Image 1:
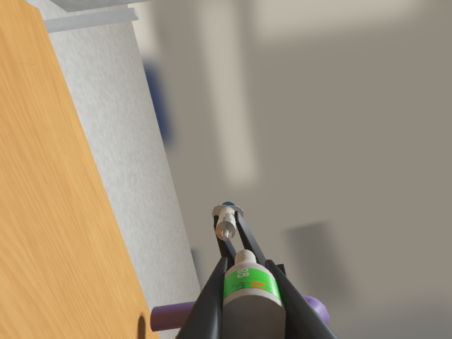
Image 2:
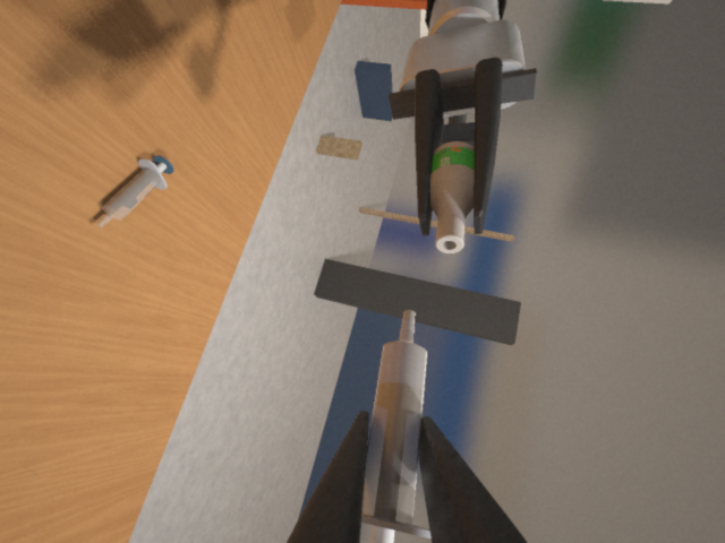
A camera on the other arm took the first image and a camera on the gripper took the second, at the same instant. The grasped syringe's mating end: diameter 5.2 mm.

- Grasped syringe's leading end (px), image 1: (224, 238)
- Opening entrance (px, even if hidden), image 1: (245, 259)
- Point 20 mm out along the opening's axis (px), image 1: (243, 246)
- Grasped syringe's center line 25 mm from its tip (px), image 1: (225, 227)
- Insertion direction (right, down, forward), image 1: [-0.04, 0.01, -1.00]
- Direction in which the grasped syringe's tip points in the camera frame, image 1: [-0.04, 0.06, -1.00]
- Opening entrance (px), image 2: (449, 245)
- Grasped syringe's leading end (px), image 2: (409, 312)
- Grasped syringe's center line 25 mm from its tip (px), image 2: (401, 376)
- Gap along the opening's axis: 33 mm
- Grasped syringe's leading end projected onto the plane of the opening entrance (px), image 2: (418, 247)
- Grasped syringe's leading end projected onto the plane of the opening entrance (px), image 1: (221, 256)
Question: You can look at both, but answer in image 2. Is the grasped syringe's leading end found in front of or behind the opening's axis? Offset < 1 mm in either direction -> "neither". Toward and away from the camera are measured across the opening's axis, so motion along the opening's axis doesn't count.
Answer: Behind
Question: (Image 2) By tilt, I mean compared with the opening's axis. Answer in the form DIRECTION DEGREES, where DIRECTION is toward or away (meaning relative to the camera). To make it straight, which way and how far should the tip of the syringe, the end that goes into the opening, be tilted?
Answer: away 3
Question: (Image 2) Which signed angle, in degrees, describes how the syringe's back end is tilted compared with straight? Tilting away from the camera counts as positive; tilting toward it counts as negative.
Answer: +3°
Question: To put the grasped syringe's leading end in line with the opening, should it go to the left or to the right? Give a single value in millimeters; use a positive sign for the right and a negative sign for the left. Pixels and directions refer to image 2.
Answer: 13
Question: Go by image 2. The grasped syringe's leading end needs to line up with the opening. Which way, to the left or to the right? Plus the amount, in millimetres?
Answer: 13 mm right
